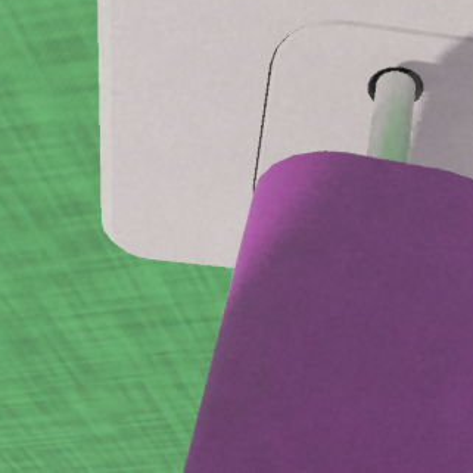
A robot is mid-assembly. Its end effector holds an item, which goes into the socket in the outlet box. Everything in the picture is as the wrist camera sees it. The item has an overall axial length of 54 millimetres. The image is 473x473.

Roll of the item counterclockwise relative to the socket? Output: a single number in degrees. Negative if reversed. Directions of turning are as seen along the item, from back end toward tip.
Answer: 1

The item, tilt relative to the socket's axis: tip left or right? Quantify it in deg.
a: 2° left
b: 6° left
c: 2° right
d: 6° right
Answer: d

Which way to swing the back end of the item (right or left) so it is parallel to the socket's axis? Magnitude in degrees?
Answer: 6° right
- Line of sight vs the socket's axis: 45°

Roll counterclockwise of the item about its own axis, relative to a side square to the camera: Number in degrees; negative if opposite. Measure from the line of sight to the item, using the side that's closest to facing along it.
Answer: -4

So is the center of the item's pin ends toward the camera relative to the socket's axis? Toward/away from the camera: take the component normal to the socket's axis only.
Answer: Yes

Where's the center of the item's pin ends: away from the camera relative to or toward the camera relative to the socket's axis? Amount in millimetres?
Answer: 2.3 mm toward

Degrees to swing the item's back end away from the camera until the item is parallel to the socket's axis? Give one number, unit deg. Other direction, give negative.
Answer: -1

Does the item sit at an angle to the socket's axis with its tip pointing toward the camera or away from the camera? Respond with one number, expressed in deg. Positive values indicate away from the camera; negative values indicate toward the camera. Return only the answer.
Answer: -1
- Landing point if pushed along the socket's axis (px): [382, 131]
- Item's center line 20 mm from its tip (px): [365, 278]
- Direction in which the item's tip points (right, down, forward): [0.10, -0.66, 0.74]
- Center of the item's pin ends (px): [383, 140]
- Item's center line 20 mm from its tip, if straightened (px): [385, 277]
